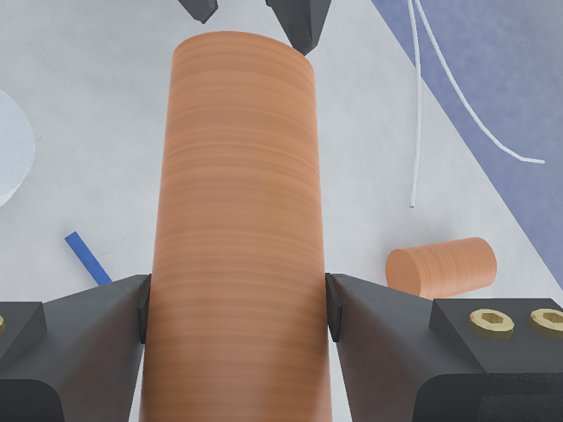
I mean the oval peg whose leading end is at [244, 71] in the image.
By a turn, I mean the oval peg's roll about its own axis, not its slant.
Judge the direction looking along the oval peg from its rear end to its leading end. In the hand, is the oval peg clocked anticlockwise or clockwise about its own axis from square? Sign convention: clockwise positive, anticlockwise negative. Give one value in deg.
14
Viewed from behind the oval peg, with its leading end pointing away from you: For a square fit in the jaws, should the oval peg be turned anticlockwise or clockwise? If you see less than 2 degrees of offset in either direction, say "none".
anticlockwise
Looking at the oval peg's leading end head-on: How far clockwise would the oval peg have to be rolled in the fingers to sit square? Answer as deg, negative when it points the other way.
14
